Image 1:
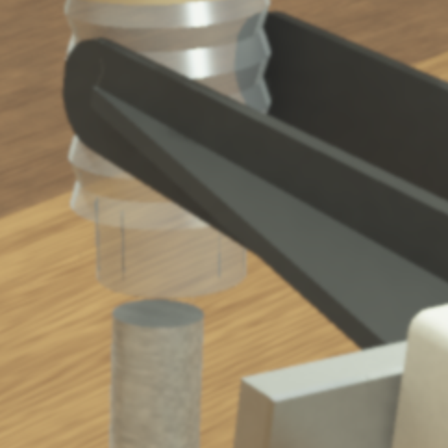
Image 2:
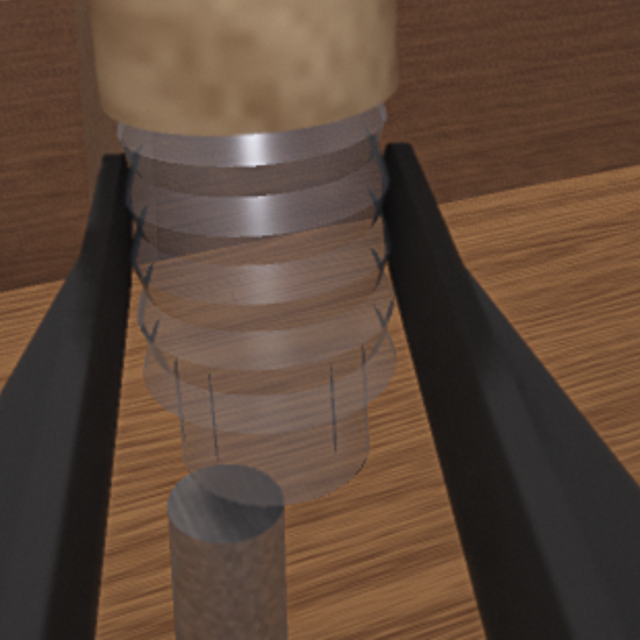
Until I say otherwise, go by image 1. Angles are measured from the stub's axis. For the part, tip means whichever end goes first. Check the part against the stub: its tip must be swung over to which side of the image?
Left

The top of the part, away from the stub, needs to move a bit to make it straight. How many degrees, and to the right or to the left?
3° to the right

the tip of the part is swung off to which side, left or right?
right

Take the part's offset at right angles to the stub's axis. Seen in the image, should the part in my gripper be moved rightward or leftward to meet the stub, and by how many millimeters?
Leftward, 1.8 mm

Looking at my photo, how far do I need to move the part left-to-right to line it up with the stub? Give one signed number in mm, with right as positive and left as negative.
-1.8 mm

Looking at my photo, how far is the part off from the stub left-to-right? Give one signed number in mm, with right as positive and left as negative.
+1.8 mm

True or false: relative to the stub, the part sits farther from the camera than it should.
True

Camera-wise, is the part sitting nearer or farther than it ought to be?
farther

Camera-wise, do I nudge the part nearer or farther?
nearer
